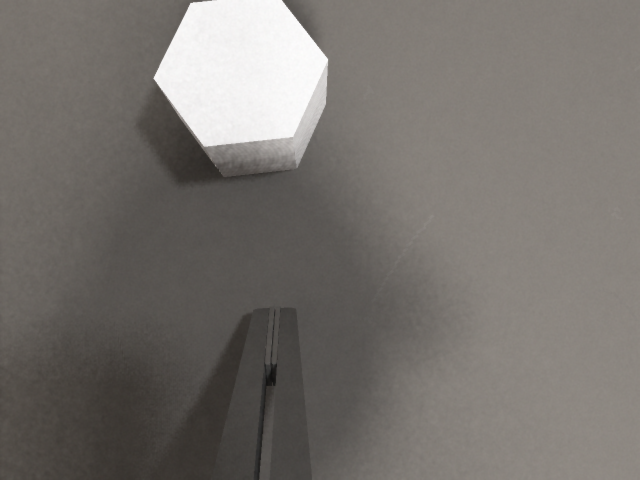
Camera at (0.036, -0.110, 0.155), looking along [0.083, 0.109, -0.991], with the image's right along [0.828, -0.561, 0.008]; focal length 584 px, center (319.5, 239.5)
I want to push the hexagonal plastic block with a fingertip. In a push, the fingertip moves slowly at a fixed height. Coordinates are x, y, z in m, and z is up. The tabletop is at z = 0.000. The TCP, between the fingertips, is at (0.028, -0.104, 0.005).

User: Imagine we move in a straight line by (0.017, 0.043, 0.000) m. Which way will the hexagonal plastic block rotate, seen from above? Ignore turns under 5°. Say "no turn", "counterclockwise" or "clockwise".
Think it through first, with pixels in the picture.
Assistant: The push goes from (275, 316) to (239, 145).
In the picture, it goes mostly up.
The center of mass is at (248, 92). Projected to the push's height, it's at (251, 104).
The push's line passes left of the center of mass.
Pushing up, left of the center of mass, turns it clockwise.
Answer: clockwise
